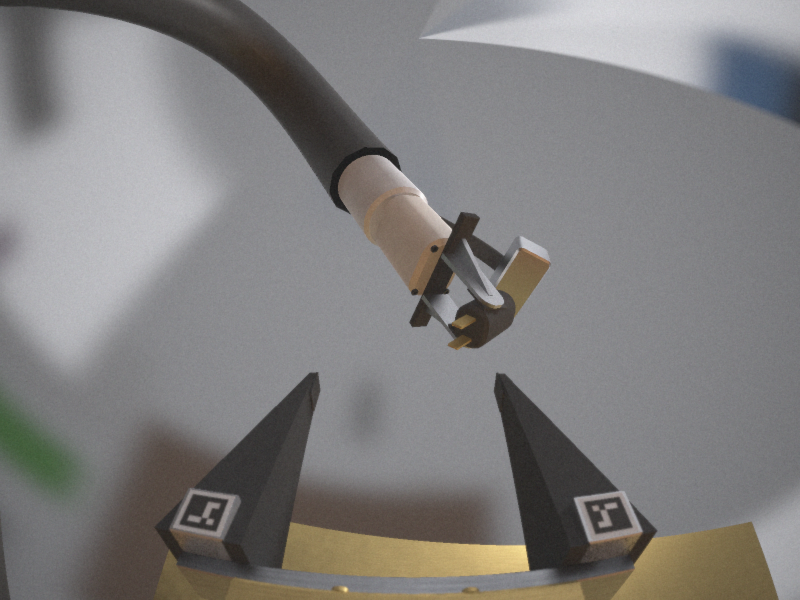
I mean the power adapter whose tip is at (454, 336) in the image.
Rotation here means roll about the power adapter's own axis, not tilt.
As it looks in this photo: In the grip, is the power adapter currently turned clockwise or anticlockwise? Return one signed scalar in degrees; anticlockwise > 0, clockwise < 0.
18
